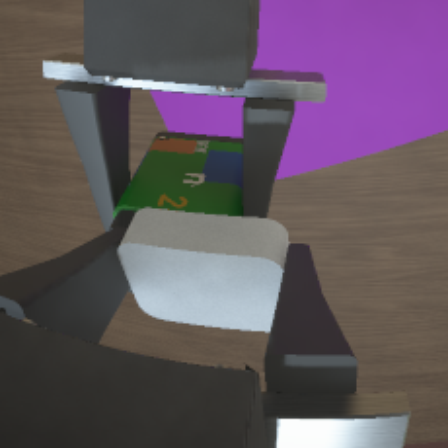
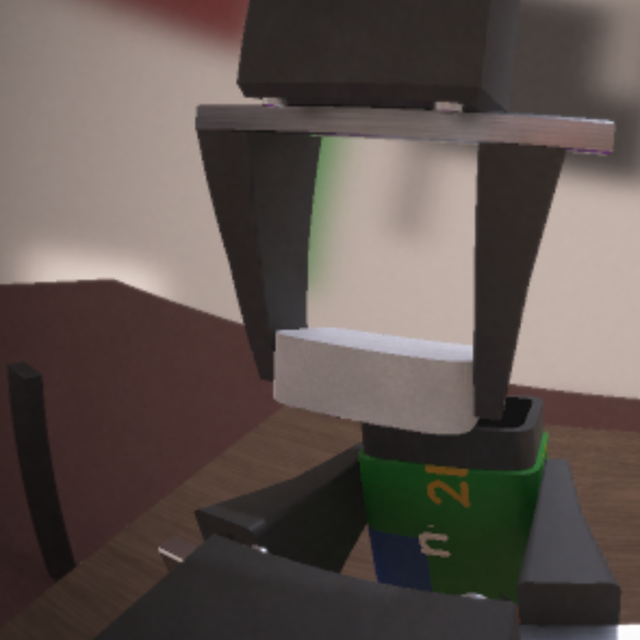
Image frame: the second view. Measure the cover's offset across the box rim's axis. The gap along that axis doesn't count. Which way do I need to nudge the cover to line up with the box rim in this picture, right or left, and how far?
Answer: Right, 17 mm
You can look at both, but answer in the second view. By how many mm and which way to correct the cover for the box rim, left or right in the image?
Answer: 17 mm right
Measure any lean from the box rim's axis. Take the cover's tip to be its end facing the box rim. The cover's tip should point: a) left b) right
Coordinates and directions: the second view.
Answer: b
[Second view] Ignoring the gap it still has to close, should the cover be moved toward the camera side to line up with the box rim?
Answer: No
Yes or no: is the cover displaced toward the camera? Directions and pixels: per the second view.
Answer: Yes
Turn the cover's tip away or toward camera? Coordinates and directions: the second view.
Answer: away
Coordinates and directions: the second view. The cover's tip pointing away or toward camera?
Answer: toward
